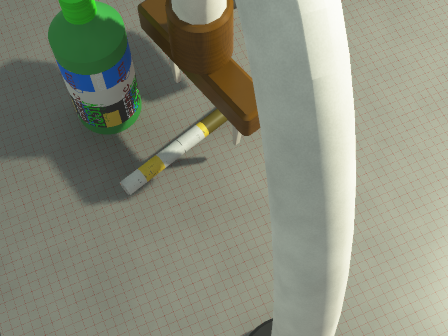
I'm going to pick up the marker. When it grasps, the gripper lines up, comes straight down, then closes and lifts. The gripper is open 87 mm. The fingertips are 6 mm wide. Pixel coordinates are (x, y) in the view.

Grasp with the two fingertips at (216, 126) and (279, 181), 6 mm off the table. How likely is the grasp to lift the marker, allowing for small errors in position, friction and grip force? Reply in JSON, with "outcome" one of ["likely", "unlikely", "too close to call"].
{"outcome": "unlikely"}
